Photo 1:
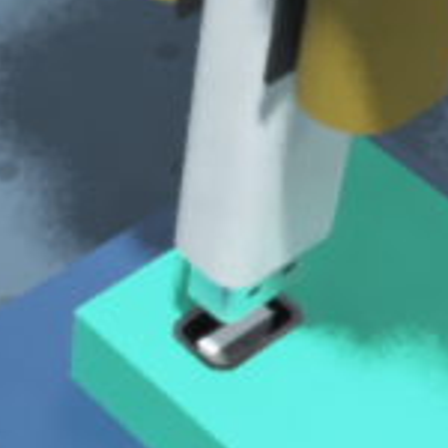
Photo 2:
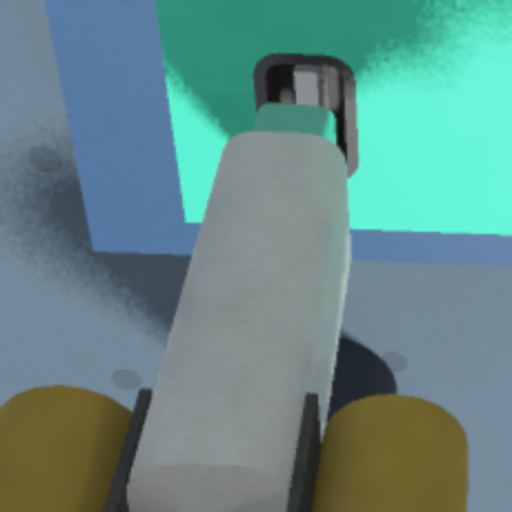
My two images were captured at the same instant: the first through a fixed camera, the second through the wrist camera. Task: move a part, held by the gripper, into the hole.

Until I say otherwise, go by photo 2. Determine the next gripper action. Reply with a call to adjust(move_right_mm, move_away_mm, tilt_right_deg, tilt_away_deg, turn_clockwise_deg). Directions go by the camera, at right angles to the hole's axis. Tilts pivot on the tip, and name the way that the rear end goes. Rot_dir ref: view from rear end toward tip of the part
adjust(0.0, 0.1, 0, 0, 0)
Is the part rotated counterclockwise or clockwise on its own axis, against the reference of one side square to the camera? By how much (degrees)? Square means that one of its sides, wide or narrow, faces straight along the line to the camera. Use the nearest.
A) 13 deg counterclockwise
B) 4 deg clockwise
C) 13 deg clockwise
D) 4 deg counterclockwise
A
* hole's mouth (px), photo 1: [237, 323]
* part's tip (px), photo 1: [244, 283]
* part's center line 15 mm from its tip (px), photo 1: [260, 190]
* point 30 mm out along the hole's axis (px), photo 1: [269, 135]
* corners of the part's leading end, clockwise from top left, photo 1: [182, 290], [260, 240], [305, 276], [227, 328]
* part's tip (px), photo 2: [299, 157]
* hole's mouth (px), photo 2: [307, 119]
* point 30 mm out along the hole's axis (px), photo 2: [266, 312]
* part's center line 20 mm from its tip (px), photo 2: [271, 288]
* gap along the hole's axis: 6.9 mm
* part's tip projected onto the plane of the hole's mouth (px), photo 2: [307, 119]
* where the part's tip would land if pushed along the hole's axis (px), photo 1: [237, 322]
